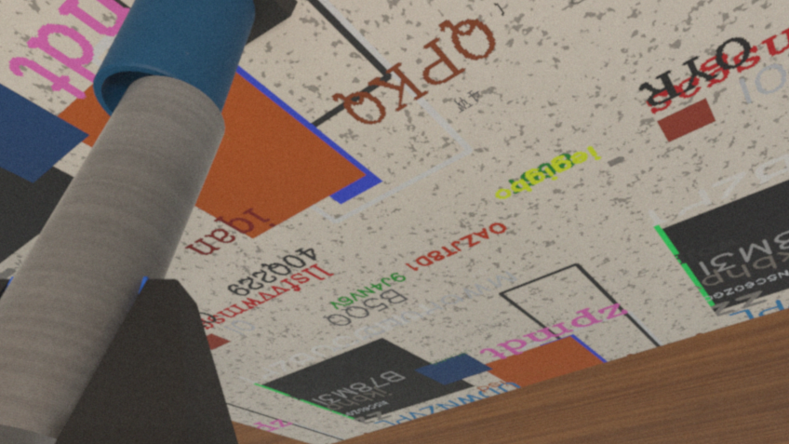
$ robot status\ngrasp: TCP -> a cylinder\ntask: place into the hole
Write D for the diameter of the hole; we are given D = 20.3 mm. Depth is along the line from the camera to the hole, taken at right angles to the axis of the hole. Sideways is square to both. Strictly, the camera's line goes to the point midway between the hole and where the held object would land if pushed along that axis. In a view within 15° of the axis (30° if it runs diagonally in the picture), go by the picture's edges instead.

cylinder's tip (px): (176, 115)
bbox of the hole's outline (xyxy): [101, 71, 207, 141]
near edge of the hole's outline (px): (167, 79)
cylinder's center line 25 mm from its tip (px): (127, 211)
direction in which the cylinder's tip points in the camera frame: [0.05, -0.79, 0.62]
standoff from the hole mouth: 2.8 mm
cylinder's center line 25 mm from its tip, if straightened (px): (132, 222)
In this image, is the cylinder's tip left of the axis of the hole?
no
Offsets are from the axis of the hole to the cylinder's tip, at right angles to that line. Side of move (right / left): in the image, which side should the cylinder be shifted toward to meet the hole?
Left
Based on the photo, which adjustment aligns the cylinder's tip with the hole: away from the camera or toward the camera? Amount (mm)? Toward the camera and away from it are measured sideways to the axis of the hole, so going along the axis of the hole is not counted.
away, 4.4 mm
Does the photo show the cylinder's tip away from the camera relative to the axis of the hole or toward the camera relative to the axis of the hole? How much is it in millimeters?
toward, 4.4 mm
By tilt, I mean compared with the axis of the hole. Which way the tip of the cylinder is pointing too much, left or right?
It points too much to the right.
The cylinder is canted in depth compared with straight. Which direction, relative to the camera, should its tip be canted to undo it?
Toward the camera
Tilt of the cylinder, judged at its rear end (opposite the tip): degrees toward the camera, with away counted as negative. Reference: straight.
7°
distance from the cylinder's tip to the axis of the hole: 5.8 mm
